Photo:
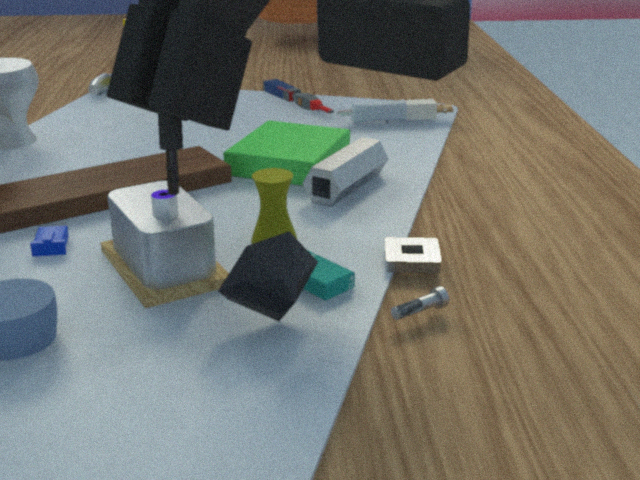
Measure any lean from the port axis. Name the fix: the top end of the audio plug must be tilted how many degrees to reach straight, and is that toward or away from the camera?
6 degrees toward the camera
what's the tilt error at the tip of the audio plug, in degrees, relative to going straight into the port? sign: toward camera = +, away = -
+6°
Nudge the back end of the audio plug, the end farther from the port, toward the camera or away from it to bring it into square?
Toward the camera
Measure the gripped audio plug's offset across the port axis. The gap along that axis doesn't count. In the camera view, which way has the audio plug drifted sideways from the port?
To the right
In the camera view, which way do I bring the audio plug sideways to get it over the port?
To the left
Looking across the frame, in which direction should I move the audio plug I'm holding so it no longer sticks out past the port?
To the left.
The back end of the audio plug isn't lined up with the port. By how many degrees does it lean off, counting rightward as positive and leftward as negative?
+2°
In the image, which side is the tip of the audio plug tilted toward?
Left
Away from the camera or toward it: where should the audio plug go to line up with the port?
Away from it
